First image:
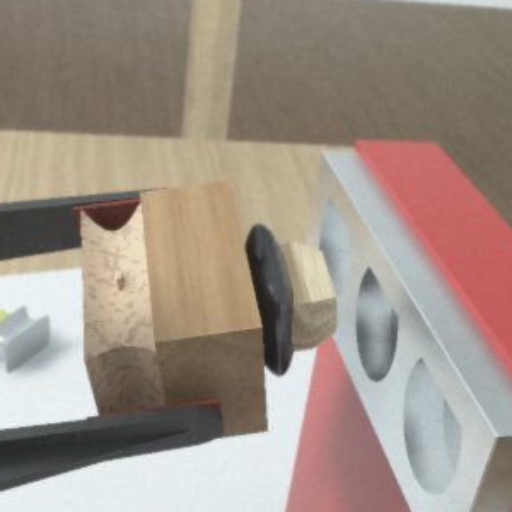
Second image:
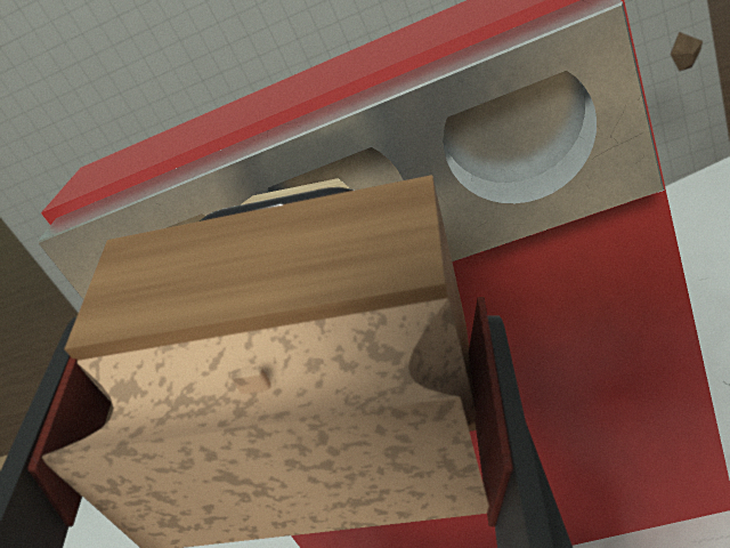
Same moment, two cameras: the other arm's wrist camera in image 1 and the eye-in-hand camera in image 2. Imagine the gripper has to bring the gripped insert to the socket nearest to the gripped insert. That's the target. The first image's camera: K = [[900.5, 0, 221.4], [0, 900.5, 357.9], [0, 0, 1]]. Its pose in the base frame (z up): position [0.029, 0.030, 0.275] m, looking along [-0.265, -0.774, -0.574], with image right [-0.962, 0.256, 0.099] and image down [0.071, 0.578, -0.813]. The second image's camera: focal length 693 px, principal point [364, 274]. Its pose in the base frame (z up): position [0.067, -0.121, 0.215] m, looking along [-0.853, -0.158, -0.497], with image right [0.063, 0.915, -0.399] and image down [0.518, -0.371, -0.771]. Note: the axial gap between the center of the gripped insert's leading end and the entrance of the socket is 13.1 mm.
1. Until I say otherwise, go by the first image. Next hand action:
Tilt the gripped insert's back end 7.8 degrees up in the image and 8.4 degrees closer to the camera, pivoting on its leading end. Twist it 9.6 degrees counterclockwise, as seen from its back end. Move the gripped insert 7.7 mm down in the image and 1.4 mm farther from the camera. Then guide it straight in.
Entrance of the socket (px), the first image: [375, 321]
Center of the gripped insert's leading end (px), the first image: [328, 291]
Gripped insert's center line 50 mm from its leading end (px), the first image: [131, 318]
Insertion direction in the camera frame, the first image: [0.98, -0.01, 0.18]
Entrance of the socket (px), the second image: [337, 204]
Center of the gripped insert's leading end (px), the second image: [304, 210]
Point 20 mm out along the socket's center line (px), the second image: [330, 252]
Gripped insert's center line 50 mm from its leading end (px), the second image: [283, 426]
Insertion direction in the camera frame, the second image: [0.03, -0.55, 0.83]
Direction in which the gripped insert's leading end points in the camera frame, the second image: [0.00, -0.71, 0.71]
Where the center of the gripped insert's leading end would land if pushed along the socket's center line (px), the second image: [310, 181]
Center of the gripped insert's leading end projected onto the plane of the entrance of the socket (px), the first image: [377, 291]
